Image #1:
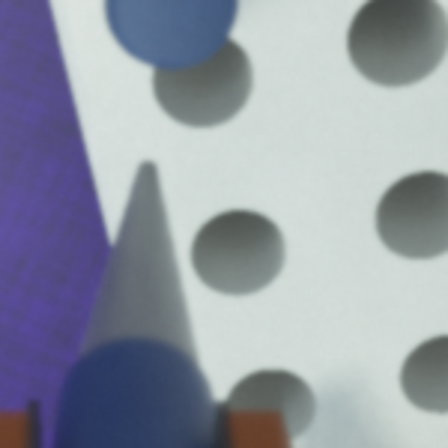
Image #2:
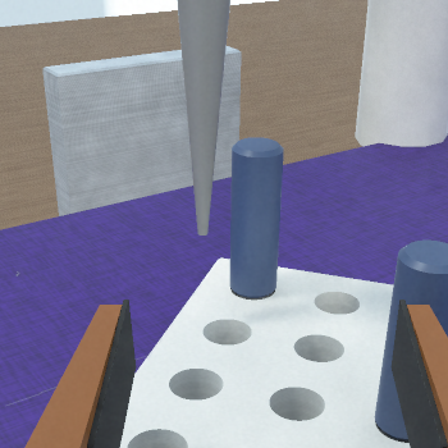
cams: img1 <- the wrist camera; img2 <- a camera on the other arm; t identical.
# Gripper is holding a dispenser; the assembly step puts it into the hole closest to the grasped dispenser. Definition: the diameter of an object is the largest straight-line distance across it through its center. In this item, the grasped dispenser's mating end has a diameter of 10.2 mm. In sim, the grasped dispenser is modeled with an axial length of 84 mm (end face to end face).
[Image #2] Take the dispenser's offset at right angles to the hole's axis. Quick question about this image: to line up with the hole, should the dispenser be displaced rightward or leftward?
It should be displaced rightward.
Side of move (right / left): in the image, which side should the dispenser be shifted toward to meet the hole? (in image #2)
Right
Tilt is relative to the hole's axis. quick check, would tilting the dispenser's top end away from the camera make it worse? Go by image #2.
yes
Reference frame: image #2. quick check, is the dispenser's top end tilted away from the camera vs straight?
yes
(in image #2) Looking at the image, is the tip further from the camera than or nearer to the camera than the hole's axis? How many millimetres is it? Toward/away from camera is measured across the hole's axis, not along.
2.9 mm further
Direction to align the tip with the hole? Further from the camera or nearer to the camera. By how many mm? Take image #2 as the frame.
2.9 mm nearer
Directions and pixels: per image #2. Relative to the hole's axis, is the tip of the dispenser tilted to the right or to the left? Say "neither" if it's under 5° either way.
neither
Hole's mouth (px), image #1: [202, 80]
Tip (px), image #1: [147, 169]
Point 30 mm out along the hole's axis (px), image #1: [215, 202]
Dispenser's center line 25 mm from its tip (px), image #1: [142, 275]
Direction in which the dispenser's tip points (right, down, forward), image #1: [0.04, -0.51, 0.86]
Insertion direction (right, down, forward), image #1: [0.01, -0.57, 0.82]
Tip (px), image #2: [202, 233]
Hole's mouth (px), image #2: [227, 331]
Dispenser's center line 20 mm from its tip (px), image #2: [203, 137]
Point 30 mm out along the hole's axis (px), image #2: [229, 204]
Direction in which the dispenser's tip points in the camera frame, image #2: [-0.03, 0.88, 0.48]
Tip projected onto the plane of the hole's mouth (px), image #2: [203, 324]
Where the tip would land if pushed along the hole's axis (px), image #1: [144, 82]
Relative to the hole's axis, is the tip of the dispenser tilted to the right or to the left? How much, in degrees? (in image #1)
1.4° right
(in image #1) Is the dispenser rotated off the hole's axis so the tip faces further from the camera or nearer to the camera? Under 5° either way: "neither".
neither
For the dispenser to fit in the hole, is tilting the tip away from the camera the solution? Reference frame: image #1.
No
